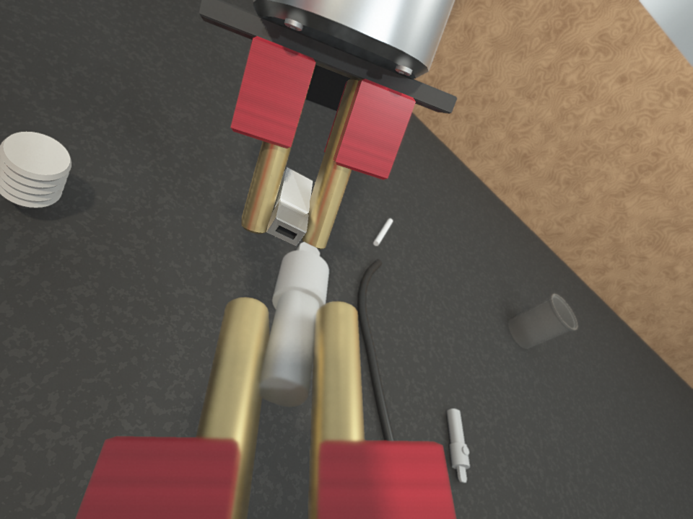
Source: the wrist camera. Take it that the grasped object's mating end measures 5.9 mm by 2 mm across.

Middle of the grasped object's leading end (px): [309, 246]
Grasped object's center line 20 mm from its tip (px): [300, 295]
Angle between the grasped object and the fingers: 7°
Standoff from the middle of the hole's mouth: 24 mm
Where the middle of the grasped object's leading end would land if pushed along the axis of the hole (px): [314, 198]
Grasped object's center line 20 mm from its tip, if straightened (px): [303, 299]
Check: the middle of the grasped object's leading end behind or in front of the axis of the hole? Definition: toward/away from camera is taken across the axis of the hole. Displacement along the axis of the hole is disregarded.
In front
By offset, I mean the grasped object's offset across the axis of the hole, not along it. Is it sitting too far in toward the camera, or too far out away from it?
Too far in toward the camera
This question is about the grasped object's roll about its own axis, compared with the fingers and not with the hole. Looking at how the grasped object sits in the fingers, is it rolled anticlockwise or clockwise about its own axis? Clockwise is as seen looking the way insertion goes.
Clockwise
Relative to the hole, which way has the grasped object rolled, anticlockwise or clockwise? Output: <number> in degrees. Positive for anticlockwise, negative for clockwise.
2
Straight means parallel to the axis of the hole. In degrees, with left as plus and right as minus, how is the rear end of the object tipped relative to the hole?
+3°
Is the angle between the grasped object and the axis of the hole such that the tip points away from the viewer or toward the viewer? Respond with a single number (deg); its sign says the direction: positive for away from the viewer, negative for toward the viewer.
3
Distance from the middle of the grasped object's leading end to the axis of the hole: 17 mm
